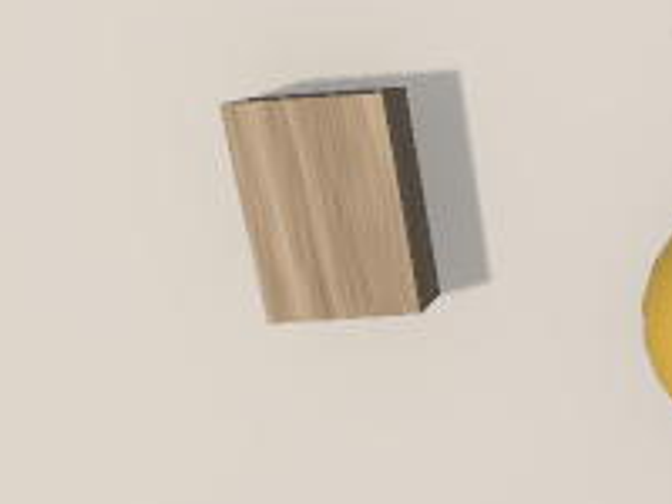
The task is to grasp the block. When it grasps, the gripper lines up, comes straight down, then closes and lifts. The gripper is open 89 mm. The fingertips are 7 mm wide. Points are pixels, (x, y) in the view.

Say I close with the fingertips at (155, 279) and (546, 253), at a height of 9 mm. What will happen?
It's held firmly, and lifts cleanly.
